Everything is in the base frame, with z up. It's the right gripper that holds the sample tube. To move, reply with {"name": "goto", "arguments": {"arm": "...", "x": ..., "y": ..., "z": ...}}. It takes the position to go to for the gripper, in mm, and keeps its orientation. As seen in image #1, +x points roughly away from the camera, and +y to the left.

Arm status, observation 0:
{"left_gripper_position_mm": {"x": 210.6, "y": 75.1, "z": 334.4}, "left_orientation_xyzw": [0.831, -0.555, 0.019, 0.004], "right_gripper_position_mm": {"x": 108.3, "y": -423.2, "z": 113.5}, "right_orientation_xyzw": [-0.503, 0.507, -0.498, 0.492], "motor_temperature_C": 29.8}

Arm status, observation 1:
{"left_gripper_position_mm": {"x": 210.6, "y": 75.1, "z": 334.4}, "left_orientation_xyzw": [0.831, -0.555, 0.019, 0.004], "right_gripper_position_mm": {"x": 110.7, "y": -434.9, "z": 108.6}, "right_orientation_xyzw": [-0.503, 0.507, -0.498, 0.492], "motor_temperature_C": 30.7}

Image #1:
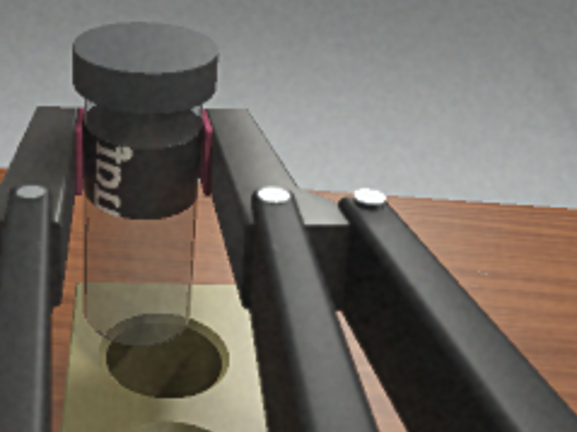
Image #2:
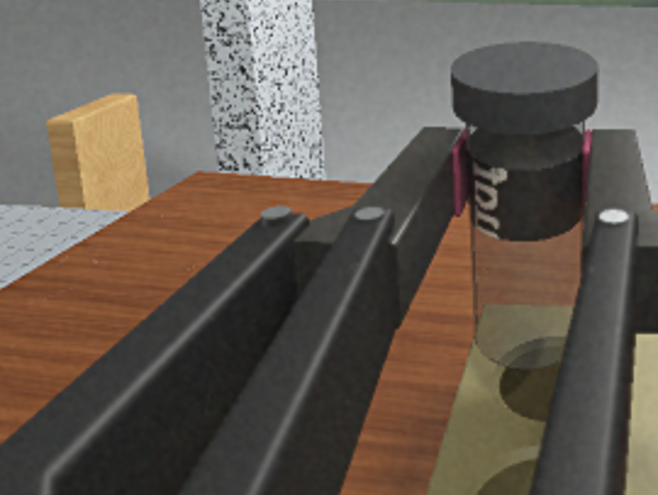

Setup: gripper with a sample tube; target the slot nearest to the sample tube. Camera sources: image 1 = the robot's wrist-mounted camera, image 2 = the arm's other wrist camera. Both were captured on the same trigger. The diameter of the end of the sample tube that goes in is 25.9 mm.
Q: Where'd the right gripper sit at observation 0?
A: {"x": 108.3, "y": -423.2, "z": 113.5}

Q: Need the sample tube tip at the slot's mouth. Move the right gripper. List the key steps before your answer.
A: Now at {"x": 110.7, "y": -434.9, "z": 108.6}
Move by {"x": -0.2, "y": -6.9, "z": -11.2}
x: 110.7 - 0.2 = 110.5
y: -434.9 - 6.9 = -441.8
z: 108.6 - 11.2 = 97.4
=> {"name": "goto", "arguments": {"arm": "right", "x": 110.5, "y": -441.8, "z": 97.4}}
